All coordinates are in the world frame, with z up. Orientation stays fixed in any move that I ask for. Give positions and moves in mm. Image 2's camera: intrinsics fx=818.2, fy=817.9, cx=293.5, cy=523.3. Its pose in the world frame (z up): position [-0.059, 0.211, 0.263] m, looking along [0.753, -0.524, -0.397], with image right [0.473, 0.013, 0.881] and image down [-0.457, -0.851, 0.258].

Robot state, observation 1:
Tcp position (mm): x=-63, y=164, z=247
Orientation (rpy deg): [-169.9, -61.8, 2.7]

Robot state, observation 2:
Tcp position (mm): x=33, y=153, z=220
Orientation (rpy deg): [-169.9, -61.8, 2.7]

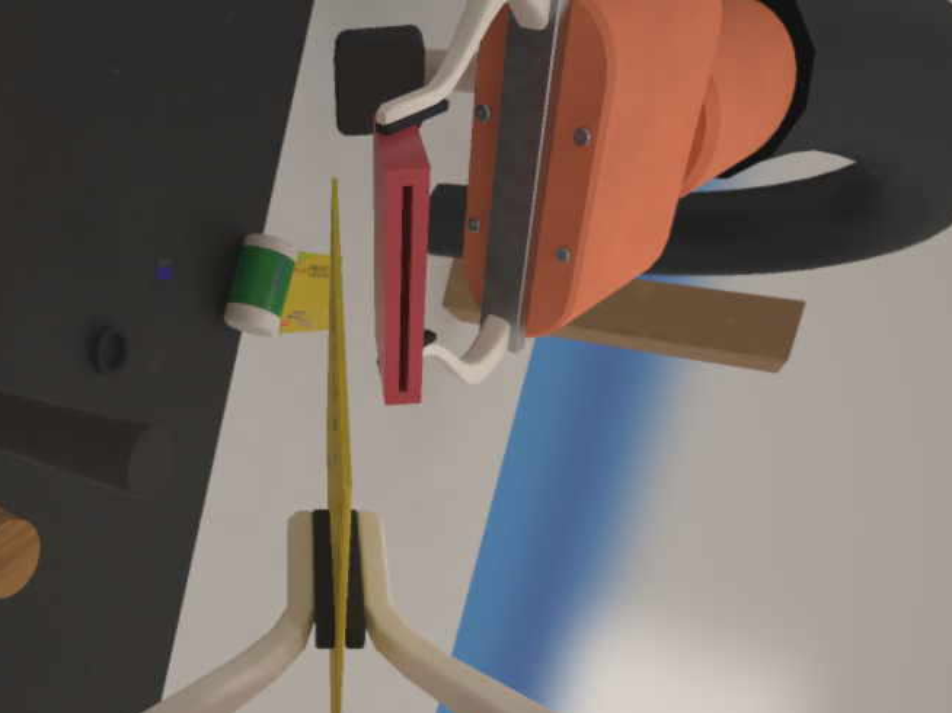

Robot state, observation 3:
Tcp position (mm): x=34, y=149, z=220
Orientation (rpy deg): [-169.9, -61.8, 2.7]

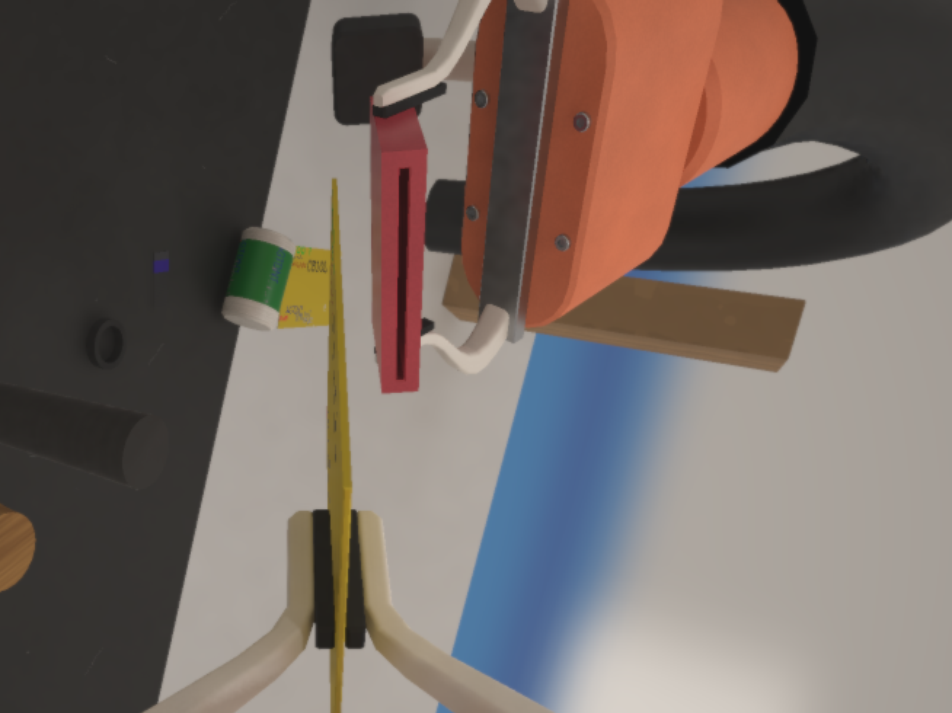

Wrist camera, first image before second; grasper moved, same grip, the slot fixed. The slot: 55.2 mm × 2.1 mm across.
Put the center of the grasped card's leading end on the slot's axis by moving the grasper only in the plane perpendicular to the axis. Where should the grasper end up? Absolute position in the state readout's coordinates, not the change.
x=45, y=137, z=235
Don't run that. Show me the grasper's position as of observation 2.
x=33, y=153, z=220
